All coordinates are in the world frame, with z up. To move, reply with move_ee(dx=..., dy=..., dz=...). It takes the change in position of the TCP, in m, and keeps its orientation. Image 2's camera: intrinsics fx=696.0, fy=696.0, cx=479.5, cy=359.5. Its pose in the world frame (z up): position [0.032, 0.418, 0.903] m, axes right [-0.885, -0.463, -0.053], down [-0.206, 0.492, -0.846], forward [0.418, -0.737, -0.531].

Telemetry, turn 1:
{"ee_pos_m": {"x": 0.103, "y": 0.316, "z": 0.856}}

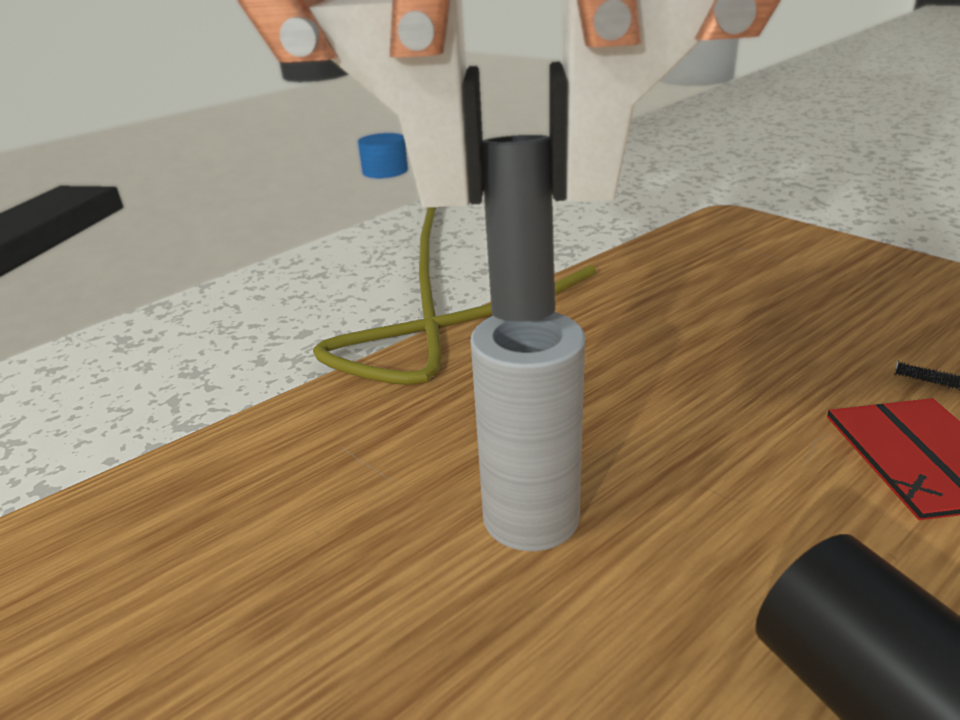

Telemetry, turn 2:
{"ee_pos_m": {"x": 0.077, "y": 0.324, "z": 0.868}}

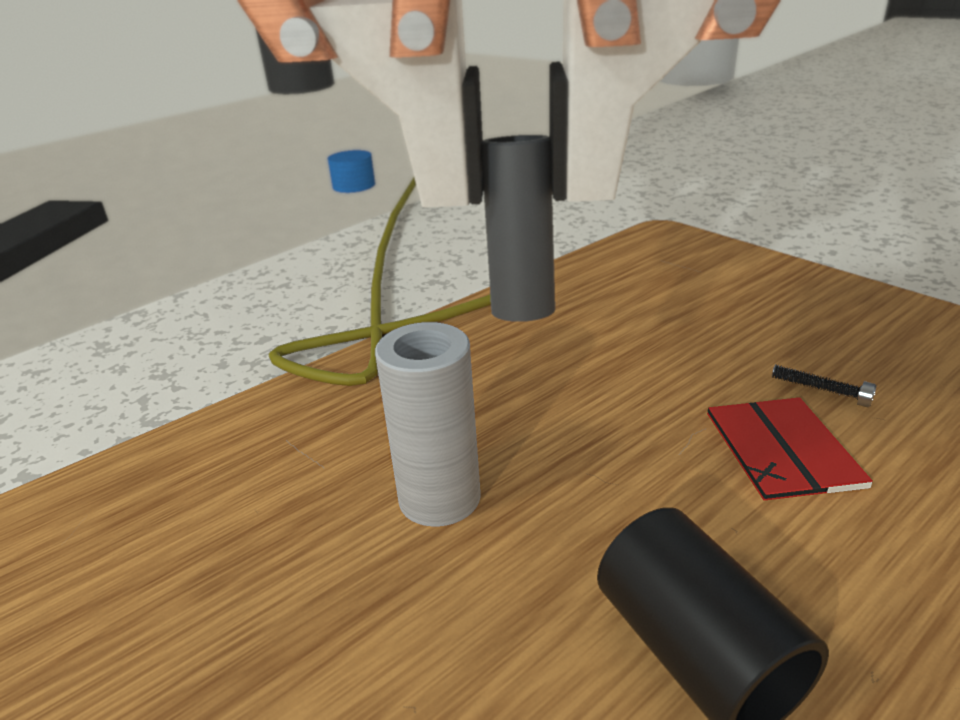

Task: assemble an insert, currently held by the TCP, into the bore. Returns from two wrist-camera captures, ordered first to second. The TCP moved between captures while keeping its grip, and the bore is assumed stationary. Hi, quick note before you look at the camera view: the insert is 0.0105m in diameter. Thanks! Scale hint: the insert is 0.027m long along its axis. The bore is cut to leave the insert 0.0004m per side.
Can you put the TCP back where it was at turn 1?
move_ee(dx=0.026, dy=-0.008, dz=-0.012)
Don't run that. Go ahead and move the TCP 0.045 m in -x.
move_ee(dx=-0.045, dy=0.000, dz=0.000)
